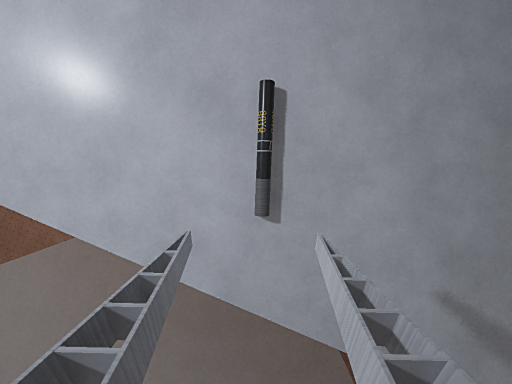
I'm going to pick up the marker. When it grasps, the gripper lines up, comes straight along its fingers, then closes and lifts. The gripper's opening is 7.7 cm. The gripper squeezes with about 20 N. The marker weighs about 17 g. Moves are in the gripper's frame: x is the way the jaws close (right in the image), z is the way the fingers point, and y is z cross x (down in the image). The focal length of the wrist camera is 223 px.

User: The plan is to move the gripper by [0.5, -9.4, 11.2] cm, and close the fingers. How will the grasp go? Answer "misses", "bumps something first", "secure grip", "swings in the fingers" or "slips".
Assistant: misses

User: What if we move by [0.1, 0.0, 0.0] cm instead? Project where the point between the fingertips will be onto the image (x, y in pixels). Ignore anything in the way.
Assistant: [255, 239]

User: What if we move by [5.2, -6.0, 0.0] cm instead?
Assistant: [360, 145]

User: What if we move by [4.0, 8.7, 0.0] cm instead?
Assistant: [303, 331]

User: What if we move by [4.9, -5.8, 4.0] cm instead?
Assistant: [329, 134]
